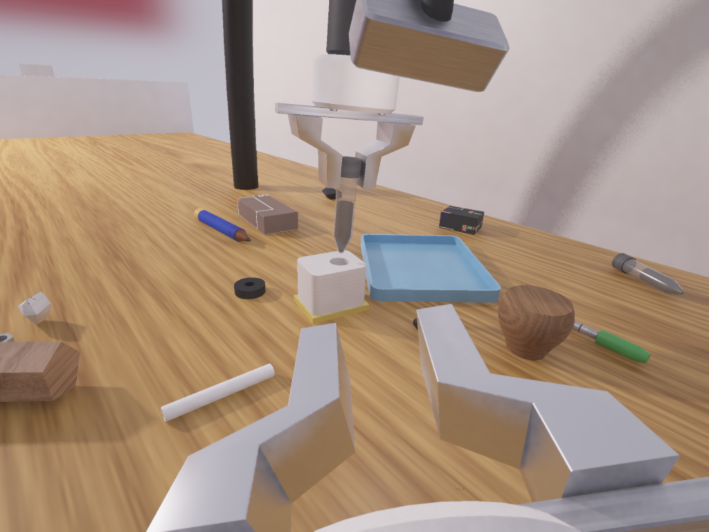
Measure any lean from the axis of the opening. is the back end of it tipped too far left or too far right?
right
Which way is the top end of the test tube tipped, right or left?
It's tipped right.
